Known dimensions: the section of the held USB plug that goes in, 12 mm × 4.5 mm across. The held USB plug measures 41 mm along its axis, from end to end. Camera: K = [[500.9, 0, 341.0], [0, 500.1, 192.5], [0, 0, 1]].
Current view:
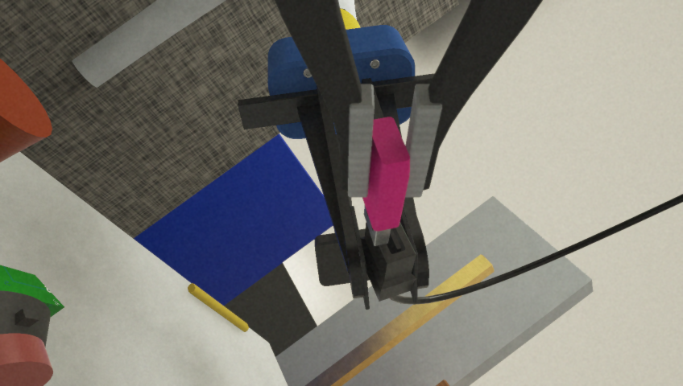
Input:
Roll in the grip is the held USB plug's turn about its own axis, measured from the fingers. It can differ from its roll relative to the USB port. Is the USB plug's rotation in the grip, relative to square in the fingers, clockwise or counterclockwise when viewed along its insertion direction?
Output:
Counterclockwise

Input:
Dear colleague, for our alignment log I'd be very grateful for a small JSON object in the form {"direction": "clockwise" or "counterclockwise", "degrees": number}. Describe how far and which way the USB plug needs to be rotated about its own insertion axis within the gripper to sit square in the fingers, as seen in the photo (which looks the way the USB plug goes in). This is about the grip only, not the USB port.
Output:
{"direction": "clockwise", "degrees": 14}

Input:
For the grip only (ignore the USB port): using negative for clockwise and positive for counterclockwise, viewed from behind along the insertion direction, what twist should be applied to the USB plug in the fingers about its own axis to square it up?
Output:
-14°

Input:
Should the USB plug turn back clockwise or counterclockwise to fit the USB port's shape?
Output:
counterclockwise

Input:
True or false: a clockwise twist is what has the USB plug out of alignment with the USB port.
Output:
True

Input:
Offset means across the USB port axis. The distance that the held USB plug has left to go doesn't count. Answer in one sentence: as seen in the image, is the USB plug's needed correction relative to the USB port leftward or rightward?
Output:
Its needed correction is rightward.
